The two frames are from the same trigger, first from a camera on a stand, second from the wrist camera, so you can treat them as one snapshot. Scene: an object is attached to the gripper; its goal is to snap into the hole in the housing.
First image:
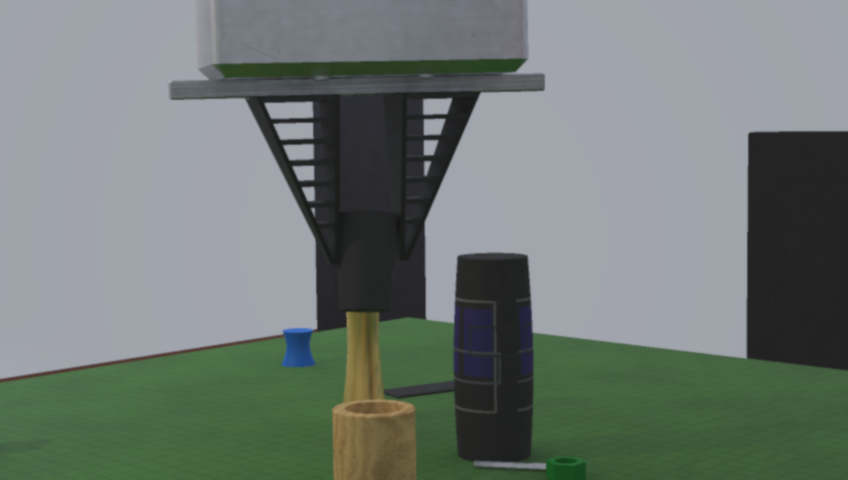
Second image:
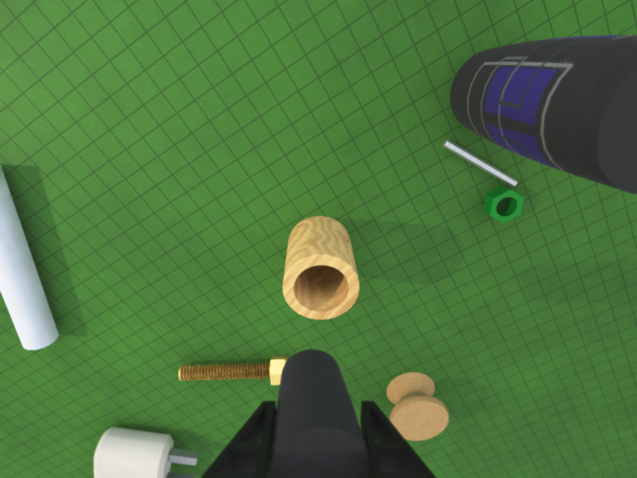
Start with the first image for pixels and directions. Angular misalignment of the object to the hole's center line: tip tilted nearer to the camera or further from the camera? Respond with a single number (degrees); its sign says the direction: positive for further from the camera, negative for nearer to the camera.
-12
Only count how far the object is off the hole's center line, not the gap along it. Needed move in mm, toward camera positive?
-7.6 mm
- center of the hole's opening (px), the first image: (373, 407)
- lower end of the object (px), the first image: (366, 310)
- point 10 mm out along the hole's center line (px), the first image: (373, 378)
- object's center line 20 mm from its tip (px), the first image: (366, 250)
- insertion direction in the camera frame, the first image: [0.01, 1.00, 0.08]
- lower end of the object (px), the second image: (310, 375)
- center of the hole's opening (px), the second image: (321, 289)
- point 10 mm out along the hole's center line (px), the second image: (321, 305)
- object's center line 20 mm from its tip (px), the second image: (316, 426)
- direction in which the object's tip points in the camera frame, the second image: [-0.08, -0.24, 0.97]
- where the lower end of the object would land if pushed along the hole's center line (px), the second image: (310, 304)
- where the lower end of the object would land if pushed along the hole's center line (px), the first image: (367, 412)
